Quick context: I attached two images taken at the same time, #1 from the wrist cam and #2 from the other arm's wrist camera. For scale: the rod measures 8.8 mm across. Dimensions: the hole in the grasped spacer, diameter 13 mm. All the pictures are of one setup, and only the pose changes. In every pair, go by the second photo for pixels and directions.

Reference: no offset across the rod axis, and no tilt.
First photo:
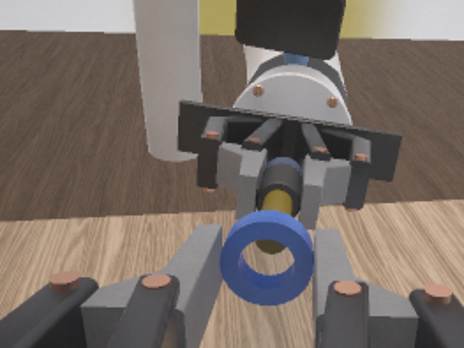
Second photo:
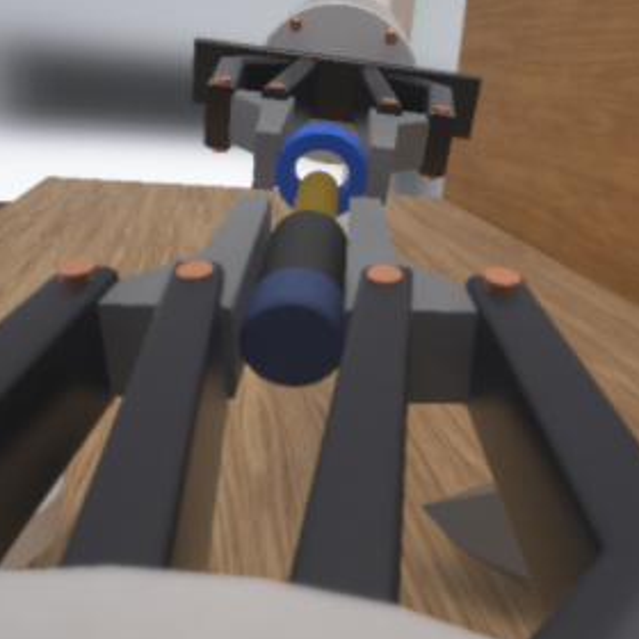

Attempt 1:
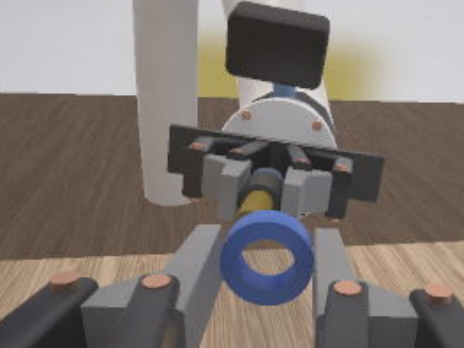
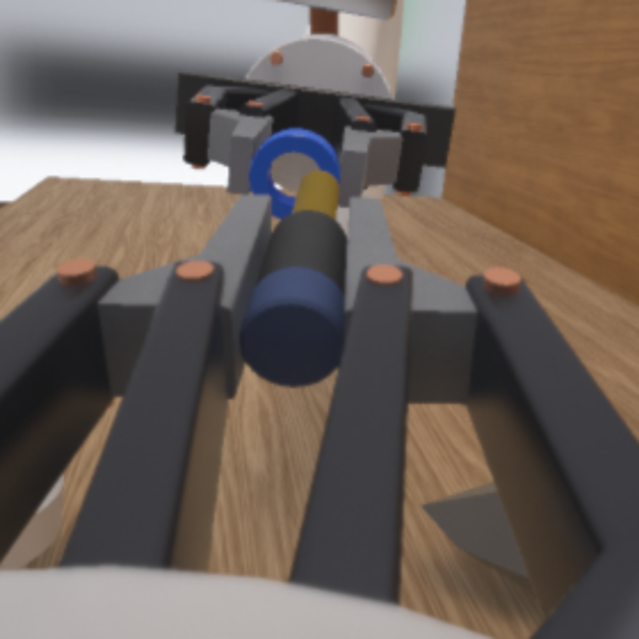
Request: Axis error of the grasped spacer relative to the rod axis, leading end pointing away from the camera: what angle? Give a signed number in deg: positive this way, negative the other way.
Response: -7
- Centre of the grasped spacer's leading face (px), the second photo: [294, 179]

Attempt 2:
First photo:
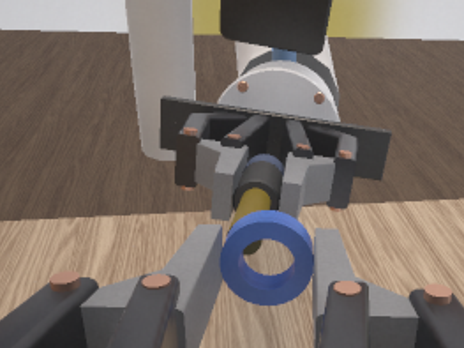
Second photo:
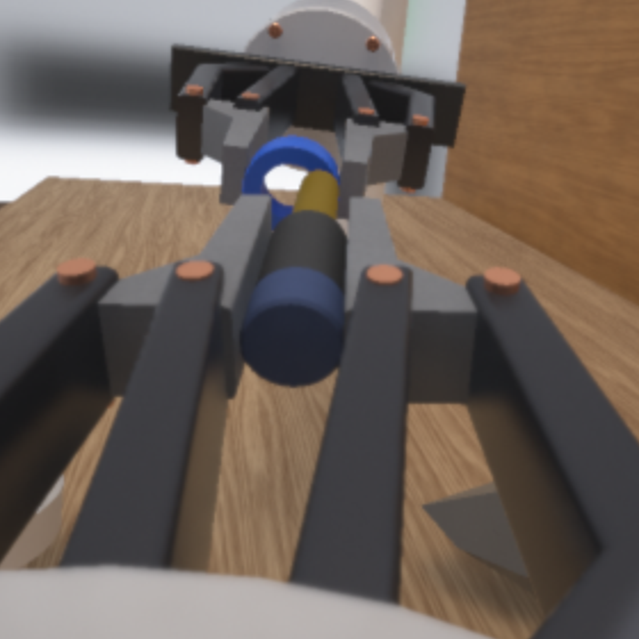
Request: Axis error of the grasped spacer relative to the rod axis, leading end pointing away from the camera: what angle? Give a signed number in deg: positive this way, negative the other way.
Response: 0
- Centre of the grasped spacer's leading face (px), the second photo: [290, 192]

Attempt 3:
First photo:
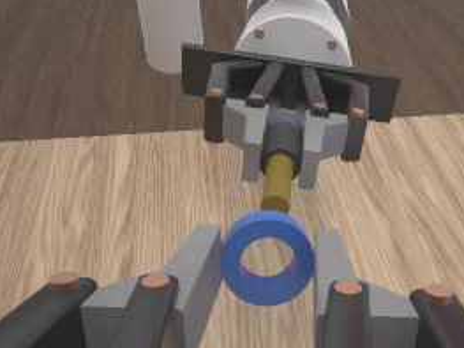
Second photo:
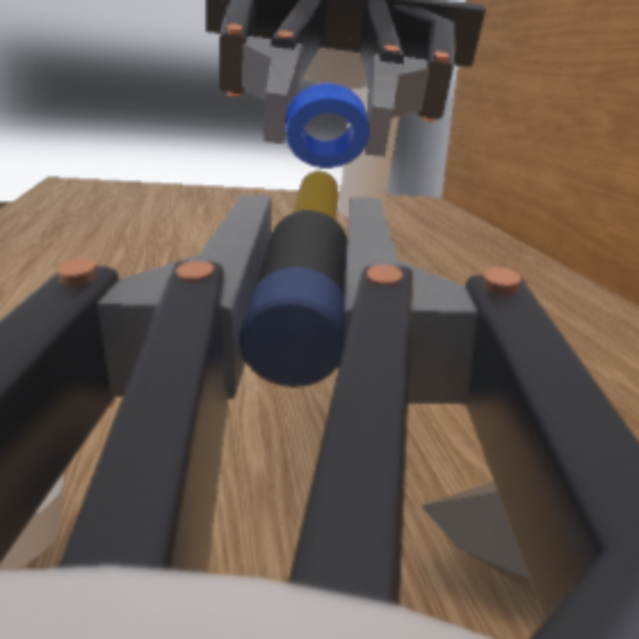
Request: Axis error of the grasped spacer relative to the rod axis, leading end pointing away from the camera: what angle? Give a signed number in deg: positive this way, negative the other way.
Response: 15
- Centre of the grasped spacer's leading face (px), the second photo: [328, 135]
